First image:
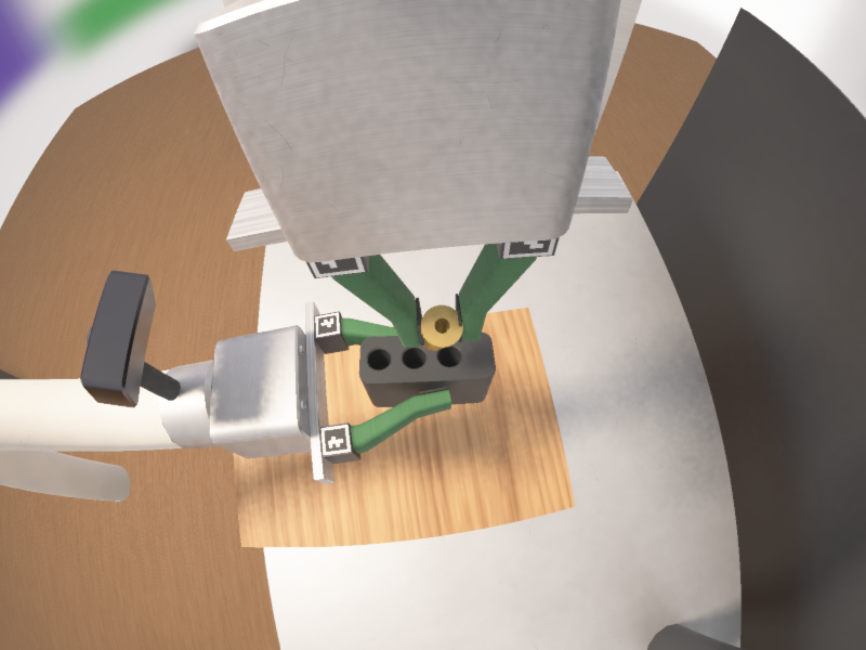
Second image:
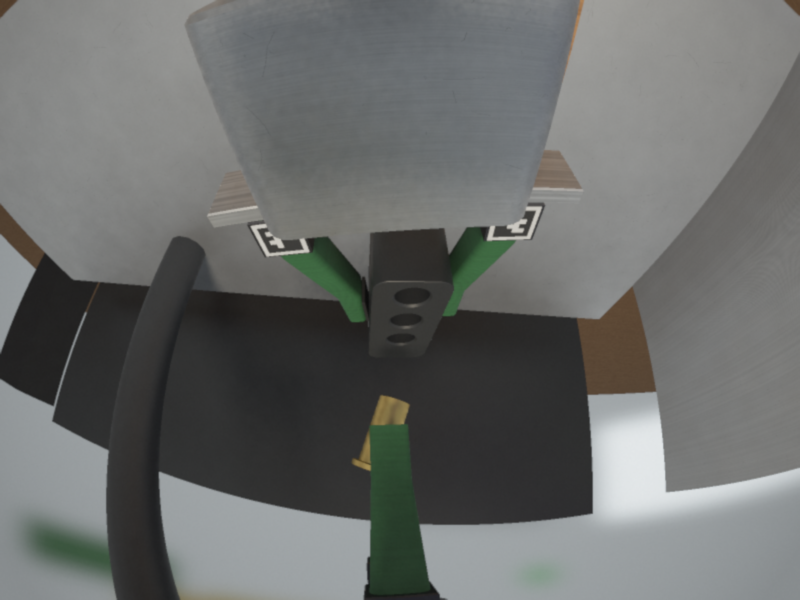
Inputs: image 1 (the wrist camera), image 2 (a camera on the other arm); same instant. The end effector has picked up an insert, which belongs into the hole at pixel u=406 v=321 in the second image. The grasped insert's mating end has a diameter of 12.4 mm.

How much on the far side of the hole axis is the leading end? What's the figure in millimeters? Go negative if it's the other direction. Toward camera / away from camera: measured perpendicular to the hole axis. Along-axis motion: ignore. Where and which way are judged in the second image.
+10
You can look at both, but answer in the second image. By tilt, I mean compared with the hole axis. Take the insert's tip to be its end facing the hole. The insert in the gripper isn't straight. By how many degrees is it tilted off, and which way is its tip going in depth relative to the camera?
3.5°, tip toward the camera
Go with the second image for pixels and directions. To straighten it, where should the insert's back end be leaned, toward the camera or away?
It should be leaned toward the camera.
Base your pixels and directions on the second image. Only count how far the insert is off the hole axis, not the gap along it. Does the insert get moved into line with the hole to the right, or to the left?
right
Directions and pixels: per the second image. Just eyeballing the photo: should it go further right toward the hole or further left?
It should go further right.
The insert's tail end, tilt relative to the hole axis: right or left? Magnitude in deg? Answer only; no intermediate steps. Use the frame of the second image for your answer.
left, 20.5°
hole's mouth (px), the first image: x=414, y=357
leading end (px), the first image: x=433, y=337
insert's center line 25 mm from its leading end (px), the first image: x=440, y=327
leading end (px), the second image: x=394, y=400
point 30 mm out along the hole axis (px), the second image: x=410, y=393
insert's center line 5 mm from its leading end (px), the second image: x=391, y=412
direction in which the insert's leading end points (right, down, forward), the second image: [0.30, -0.86, 0.41]
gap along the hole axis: 30 mm
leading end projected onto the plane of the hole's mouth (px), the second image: x=391, y=331
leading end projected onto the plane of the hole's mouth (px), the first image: x=433, y=364
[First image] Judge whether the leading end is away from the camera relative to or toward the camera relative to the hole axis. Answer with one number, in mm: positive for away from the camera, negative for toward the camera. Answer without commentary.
-5
